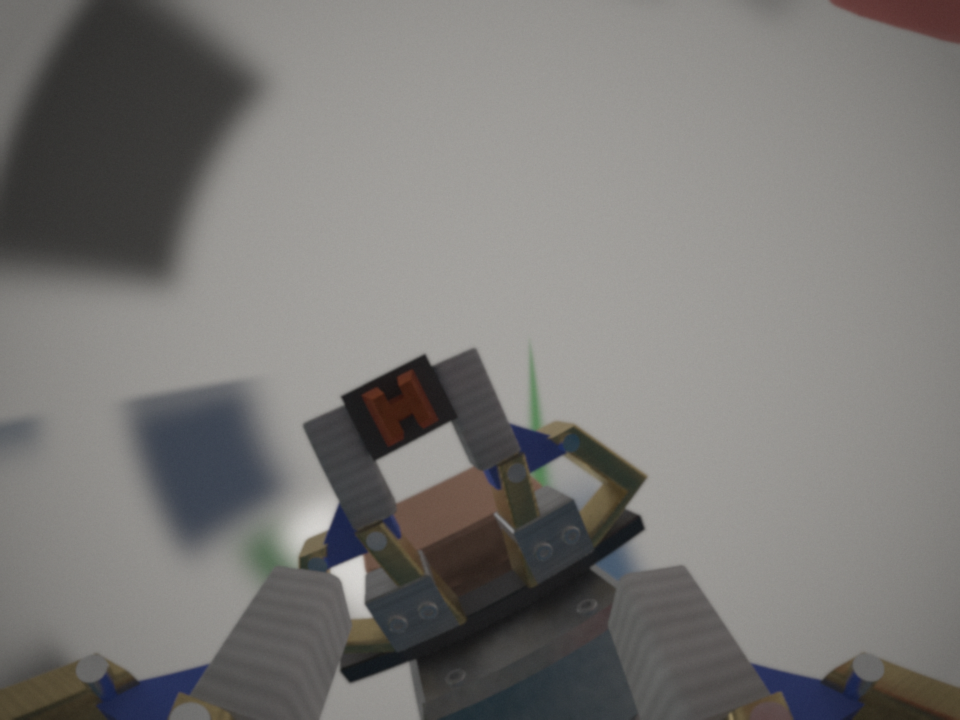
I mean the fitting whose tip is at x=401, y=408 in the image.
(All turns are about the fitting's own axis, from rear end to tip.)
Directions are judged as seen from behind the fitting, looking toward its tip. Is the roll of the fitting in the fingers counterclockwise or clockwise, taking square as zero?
clockwise
